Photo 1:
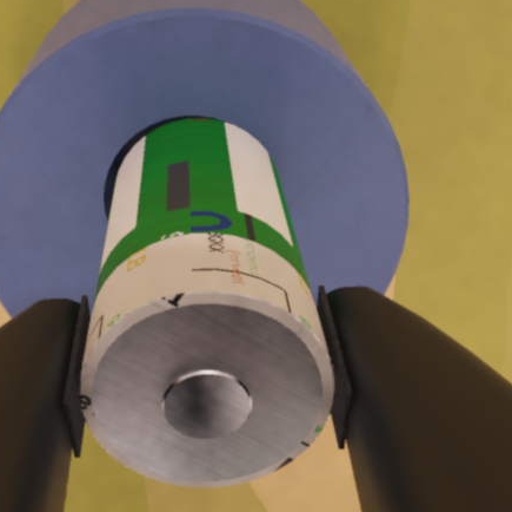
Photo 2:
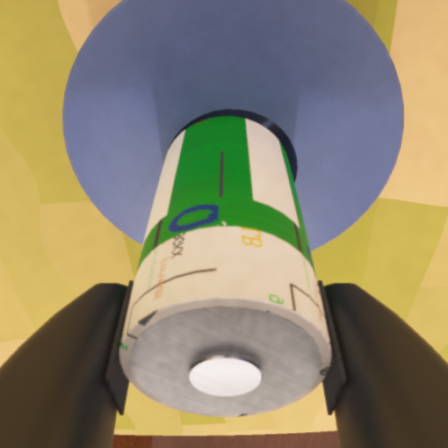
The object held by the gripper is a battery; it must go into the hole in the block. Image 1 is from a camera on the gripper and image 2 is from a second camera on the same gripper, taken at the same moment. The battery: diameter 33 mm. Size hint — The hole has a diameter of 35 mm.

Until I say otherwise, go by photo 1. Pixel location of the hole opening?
(191, 202)
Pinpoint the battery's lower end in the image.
(197, 199)
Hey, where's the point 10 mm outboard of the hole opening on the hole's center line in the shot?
(191, 225)
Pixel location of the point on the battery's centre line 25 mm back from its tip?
(200, 262)
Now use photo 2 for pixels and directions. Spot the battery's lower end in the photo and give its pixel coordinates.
(226, 173)
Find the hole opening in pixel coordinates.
(231, 170)
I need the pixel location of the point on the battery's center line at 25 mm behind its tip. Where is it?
(226, 229)
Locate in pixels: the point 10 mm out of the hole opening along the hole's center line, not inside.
(231, 189)
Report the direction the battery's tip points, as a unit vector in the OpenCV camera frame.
[0.00, -0.77, 0.63]
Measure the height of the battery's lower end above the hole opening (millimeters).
0
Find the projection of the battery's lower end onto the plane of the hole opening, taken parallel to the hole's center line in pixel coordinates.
(226, 172)
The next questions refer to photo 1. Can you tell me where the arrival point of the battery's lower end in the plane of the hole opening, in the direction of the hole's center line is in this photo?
(197, 199)
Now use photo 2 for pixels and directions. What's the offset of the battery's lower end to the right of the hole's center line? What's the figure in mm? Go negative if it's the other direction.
-1
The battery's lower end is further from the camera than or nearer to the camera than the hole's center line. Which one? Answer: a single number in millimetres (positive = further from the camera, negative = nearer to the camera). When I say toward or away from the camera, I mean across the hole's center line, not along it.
1
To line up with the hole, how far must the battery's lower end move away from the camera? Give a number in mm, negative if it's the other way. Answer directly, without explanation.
-1
